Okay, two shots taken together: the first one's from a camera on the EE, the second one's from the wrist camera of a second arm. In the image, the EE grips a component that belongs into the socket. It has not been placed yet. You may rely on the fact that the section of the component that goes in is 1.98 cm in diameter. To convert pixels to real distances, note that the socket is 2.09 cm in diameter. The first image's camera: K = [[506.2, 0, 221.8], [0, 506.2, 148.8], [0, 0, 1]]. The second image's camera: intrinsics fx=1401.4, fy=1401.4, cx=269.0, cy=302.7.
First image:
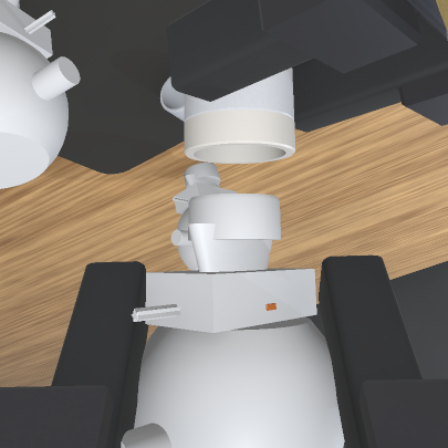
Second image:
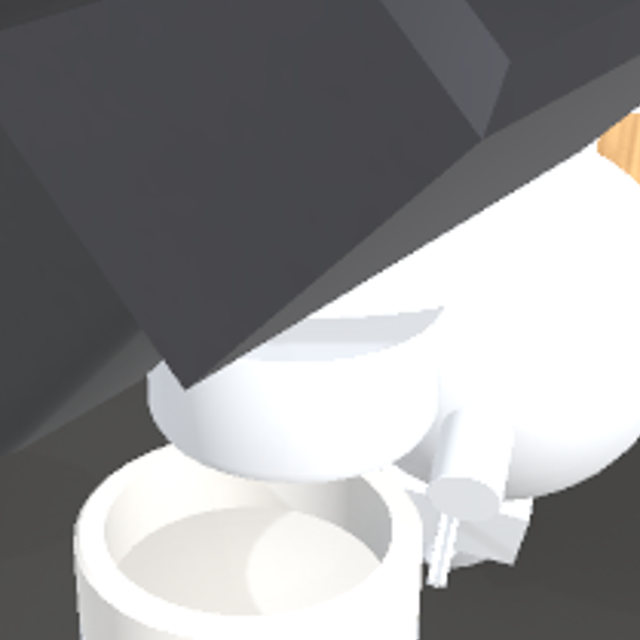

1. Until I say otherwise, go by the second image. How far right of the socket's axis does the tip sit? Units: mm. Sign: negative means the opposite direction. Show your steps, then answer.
Tip at [293, 406], socket at [248, 522]
Gap along the axis ≈ 10.3 mm
Pushed straight in, it lands at [292, 528]
Its miss has a component of 43.8 px right
Scale that way ≈ 13.85 px/mm
Offset = 43.8 / 13.85 = 3.2 mm
So: 3.2
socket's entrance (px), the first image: [239, 154]
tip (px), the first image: [233, 198]
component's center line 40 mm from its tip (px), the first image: [237, 396]
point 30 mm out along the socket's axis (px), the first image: [242, 291]
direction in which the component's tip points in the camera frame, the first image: [-0.01, -0.98, 0.20]
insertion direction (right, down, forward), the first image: [-0.01, -0.98, 0.20]
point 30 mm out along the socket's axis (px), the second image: [245, 129]
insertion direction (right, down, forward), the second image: [0.00, 0.89, 0.45]
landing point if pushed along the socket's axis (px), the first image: [233, 152]

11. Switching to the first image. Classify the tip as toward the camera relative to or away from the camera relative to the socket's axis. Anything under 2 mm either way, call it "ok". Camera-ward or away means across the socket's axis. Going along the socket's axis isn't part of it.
toward
